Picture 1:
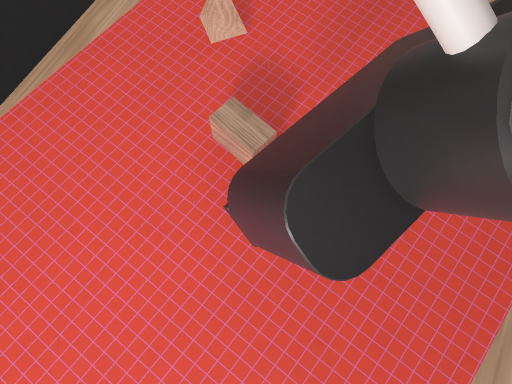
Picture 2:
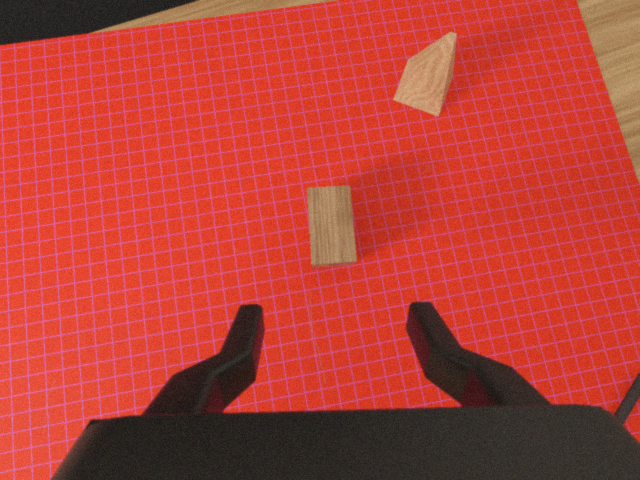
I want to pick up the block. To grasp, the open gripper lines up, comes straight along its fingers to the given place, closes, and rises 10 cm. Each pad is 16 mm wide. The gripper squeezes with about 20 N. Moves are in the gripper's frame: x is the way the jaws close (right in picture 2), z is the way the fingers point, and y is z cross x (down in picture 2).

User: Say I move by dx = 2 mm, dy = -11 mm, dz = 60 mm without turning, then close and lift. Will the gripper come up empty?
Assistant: No.

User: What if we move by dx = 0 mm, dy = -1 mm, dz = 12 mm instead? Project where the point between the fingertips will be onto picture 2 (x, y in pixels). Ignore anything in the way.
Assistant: (334, 298)

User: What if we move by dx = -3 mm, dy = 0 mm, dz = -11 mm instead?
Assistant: (331, 337)
